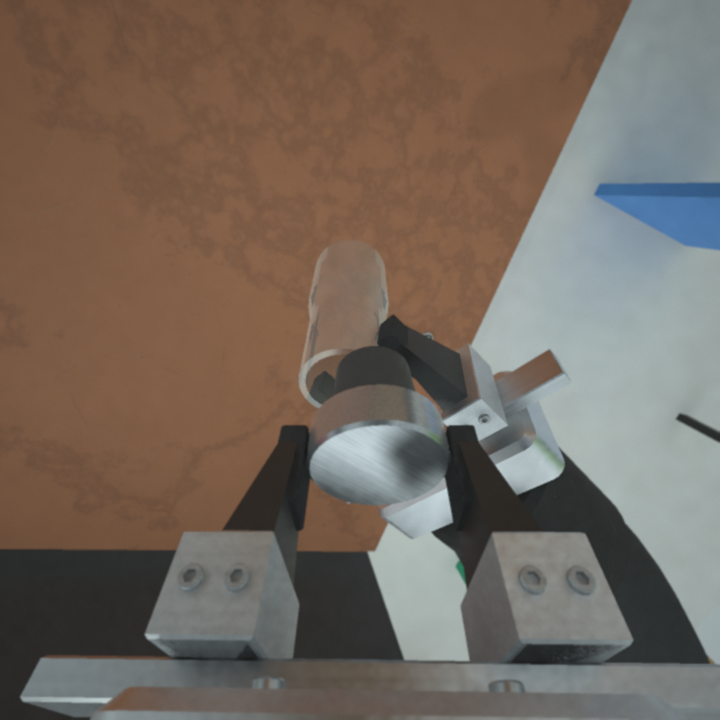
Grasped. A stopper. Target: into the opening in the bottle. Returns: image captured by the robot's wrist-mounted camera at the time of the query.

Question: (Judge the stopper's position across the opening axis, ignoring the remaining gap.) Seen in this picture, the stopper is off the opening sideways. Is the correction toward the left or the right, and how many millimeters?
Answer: Toward the left, 10 mm

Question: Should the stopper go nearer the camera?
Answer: No

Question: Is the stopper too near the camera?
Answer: Yes
